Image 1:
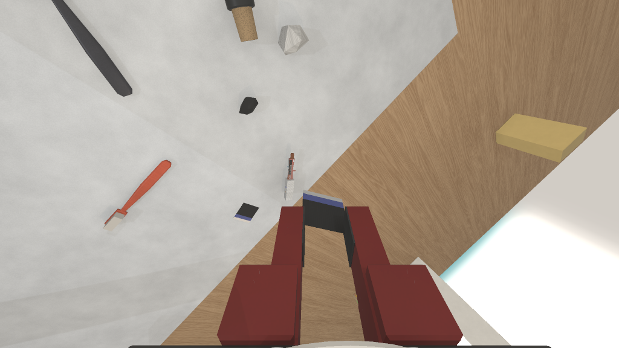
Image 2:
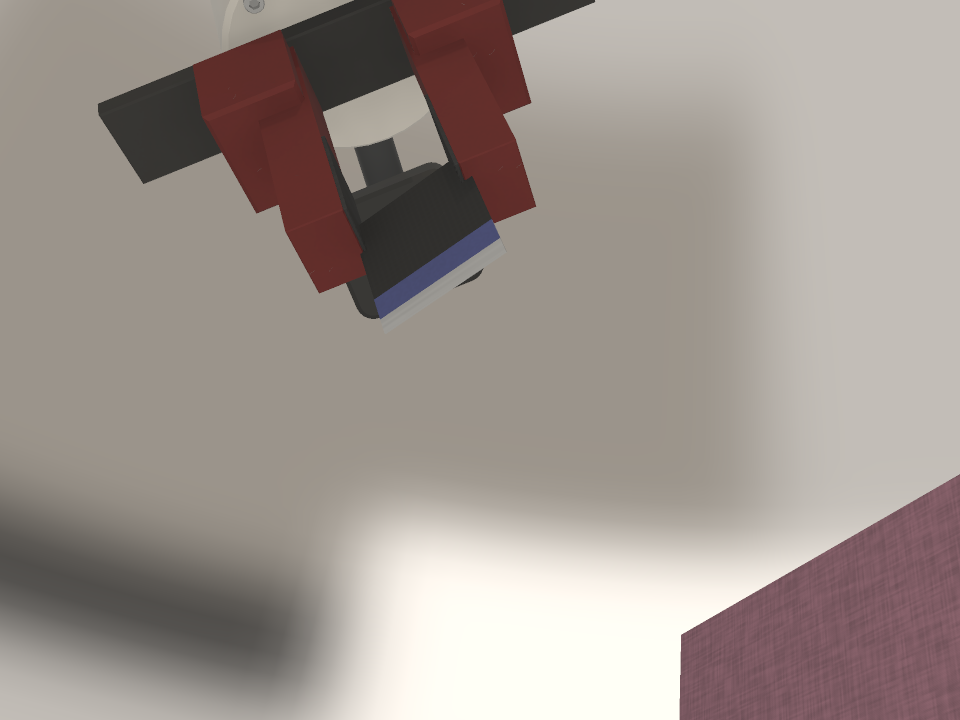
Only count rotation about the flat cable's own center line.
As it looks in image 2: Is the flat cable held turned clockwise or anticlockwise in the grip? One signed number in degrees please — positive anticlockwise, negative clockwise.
+17
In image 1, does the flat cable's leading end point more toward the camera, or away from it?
Away
